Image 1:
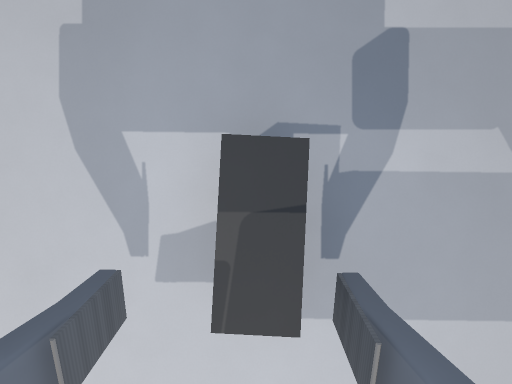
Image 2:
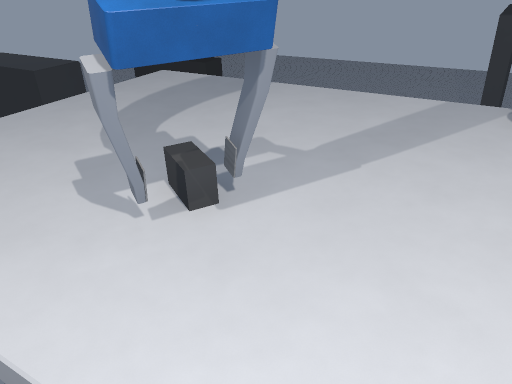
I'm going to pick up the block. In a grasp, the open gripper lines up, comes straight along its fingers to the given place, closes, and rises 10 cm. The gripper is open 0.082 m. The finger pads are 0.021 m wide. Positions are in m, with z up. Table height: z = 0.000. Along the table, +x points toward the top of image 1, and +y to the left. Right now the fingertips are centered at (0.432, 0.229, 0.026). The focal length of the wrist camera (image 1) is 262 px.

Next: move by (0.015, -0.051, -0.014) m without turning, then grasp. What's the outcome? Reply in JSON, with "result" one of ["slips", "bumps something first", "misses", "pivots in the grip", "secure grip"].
{"result": "bumps something first"}
